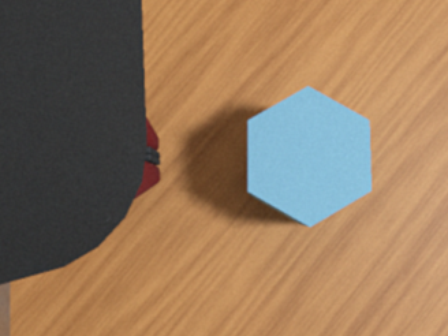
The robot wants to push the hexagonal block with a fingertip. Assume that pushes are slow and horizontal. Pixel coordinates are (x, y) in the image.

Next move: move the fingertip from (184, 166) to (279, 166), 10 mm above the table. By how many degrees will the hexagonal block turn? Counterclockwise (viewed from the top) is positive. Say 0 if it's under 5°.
0
